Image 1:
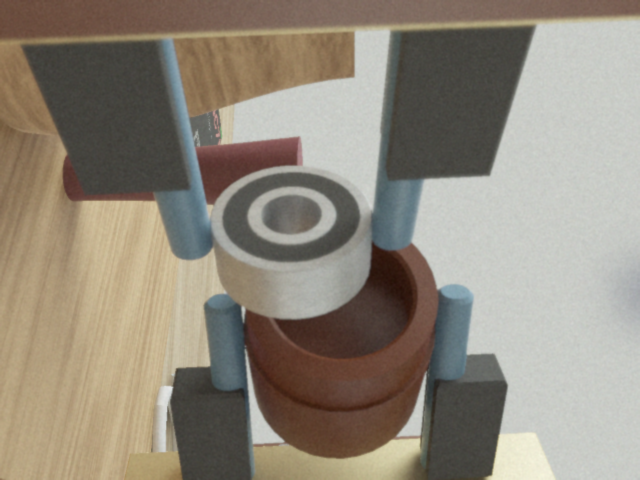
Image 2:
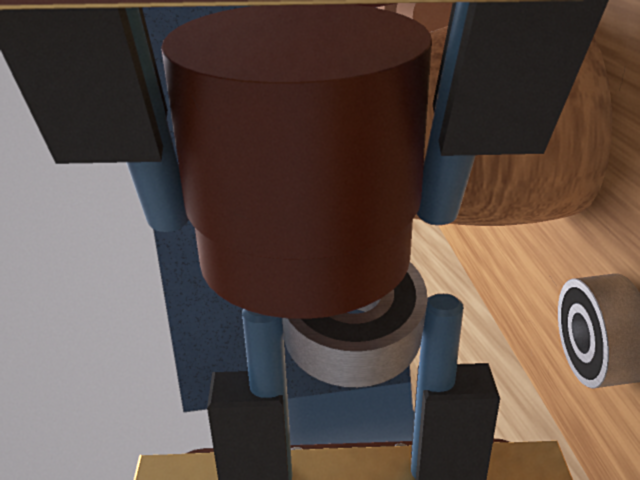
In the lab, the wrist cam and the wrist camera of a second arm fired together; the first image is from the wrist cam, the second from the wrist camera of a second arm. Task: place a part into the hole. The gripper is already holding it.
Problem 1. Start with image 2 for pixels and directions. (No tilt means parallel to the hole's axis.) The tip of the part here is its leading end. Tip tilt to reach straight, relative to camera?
11.1° away from the camera.

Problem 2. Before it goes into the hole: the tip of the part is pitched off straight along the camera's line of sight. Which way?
Toward the lens

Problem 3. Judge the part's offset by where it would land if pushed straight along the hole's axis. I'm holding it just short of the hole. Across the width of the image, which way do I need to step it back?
To the left.

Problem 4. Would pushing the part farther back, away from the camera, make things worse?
Yes

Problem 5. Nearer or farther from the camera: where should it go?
nearer
